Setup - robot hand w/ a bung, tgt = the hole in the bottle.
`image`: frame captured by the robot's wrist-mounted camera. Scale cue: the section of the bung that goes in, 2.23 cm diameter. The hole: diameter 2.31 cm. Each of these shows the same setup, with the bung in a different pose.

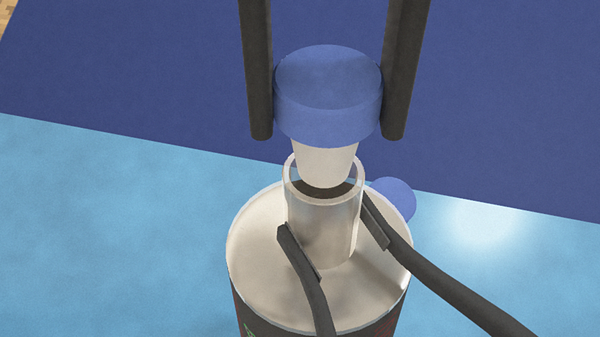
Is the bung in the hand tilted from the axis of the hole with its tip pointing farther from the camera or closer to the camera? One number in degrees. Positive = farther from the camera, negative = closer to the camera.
0
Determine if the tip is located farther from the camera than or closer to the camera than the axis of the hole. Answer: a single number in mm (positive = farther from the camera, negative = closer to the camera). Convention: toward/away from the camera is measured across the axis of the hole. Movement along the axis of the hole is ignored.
0.0
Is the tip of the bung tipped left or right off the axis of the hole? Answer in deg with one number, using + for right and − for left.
0

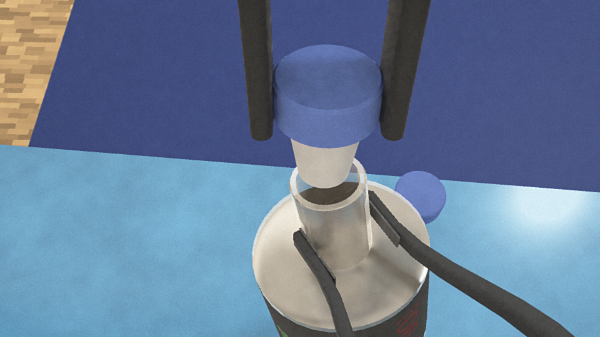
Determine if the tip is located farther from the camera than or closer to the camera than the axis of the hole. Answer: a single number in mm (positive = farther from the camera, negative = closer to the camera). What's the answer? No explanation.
-5.9
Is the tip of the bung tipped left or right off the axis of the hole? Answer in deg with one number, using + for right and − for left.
-9

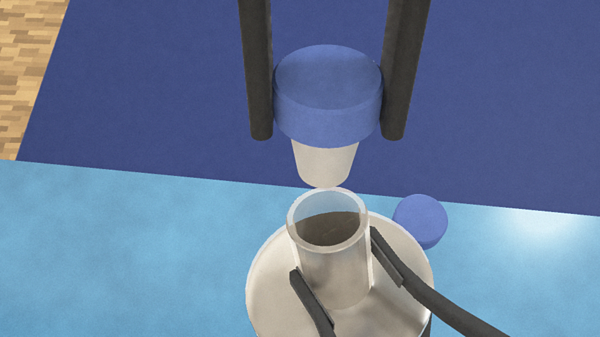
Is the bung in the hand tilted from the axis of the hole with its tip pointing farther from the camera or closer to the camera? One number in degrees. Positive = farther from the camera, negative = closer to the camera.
1
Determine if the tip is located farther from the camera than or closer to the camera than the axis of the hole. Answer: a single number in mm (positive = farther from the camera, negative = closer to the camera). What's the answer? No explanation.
10.9
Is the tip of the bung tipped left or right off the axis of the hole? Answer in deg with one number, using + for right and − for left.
-8

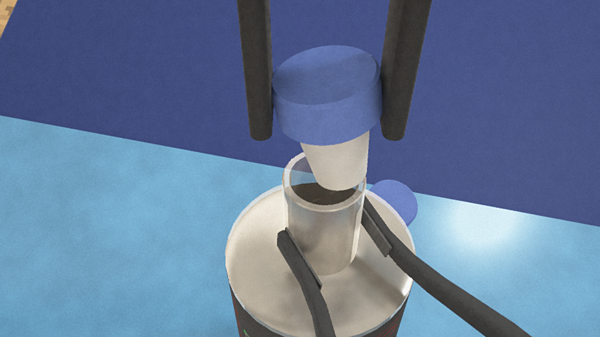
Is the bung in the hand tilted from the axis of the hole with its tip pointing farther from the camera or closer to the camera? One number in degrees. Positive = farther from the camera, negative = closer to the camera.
-4
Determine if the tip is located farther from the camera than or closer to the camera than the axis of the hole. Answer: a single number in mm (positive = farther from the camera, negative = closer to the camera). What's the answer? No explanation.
1.5
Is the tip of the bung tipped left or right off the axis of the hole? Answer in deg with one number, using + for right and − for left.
11

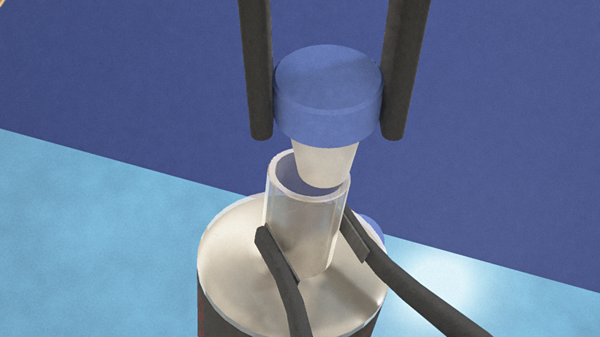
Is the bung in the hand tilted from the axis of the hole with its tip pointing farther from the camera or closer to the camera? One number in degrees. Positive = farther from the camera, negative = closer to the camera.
9
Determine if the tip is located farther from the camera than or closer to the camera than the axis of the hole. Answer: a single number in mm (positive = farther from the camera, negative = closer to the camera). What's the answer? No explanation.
1.3
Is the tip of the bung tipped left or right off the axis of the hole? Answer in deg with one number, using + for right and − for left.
6

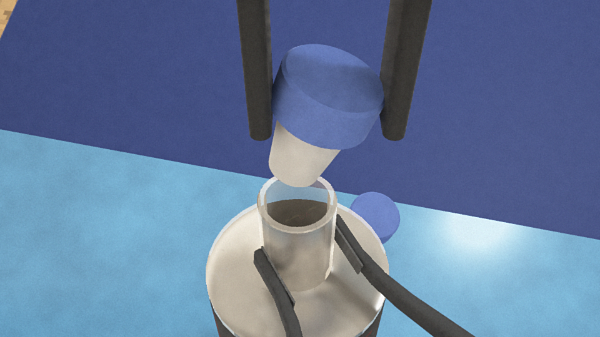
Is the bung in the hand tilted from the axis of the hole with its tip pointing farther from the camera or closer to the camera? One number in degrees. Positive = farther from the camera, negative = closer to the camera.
-1
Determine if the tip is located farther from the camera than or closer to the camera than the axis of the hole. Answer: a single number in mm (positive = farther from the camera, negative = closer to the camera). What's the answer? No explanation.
2.7
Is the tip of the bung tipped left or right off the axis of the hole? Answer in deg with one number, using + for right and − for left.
-18

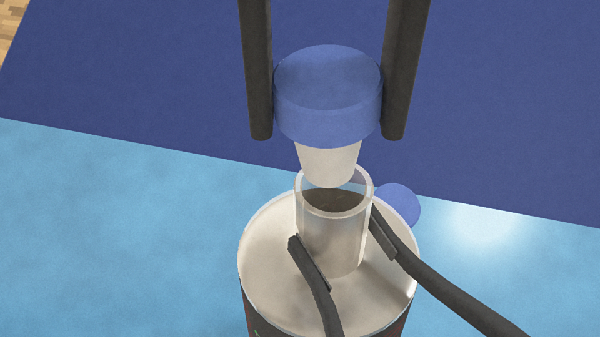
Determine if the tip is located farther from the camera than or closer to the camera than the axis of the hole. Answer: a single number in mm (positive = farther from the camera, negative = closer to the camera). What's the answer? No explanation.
-0.5
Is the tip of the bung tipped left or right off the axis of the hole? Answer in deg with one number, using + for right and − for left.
3
